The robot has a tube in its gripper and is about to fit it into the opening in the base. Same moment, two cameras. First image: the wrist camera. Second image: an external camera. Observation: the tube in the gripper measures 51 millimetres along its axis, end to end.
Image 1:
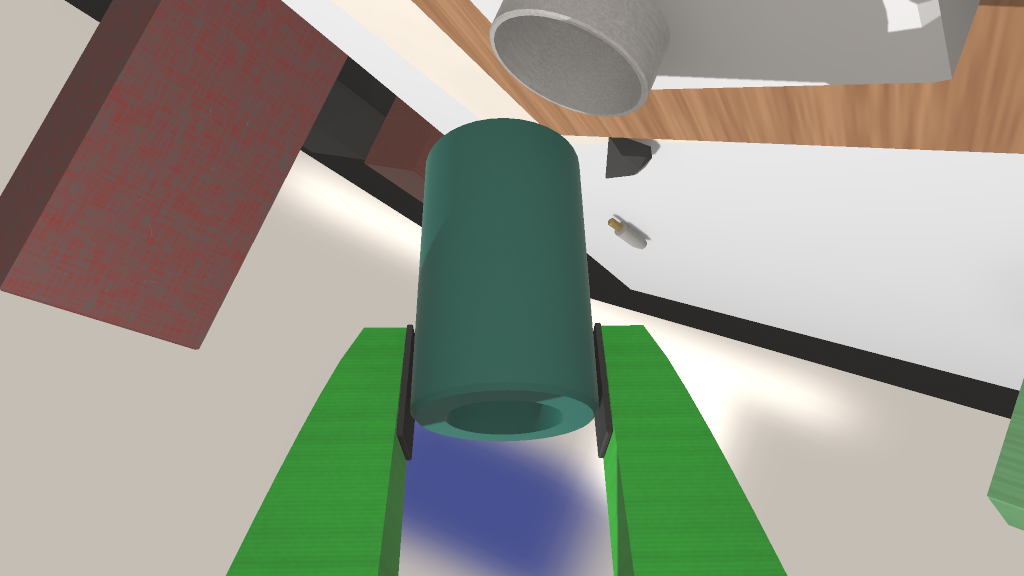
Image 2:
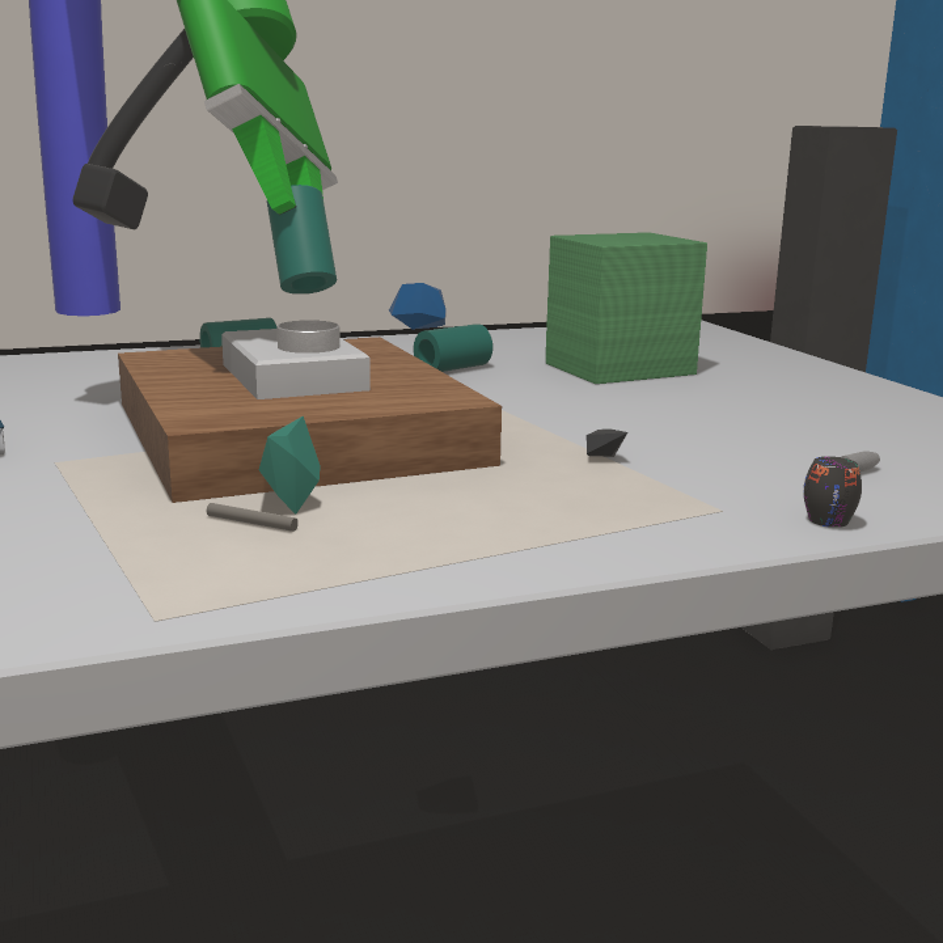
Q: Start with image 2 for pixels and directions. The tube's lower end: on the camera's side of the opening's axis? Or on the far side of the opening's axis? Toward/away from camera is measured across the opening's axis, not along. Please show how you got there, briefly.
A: Image 2: leading end at [308, 283], opening at [308, 325]
Image 1: leading end at [502, 172], opening at [566, 69]
Let g be the gap along the axis, d the offset away from image 2's camera, and s the offset to the right in image 2
s ≈ 0.9 mm
In image 2 it looks 22.8 mm out along the axis: 0.98 g + 0.18 d = 22.8
In image 1 it looks -3.2 mm across the axis (right is positive): 0.83 d + 0.55 s = -3.2
Solving: g = 24.1 mm, d = -4.5 mm
=> camera's side
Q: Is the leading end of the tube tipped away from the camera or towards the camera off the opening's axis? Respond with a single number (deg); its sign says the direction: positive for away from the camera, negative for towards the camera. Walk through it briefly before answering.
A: If it were straight, the tube would be seen about 82° from end-on
It's seen about 112° from end-on
Its rear end leans 112 - 82 = 30° away from the camera, so its leading end points towards the camera
=> -30
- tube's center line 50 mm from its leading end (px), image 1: [504, 414]
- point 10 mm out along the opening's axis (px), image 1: [546, 112]
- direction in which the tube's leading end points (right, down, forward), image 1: [-0.01, -0.88, 0.47]
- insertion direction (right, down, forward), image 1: [0.40, -0.91, 0.13]
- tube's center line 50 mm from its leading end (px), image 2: [294, 198]
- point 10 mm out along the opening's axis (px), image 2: [307, 307]
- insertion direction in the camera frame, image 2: [-0.02, 0.95, 0.31]
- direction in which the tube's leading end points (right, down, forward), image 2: [0.18, 0.97, -0.18]
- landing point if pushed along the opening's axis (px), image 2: [310, 327]
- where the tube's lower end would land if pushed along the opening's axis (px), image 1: [549, 70]
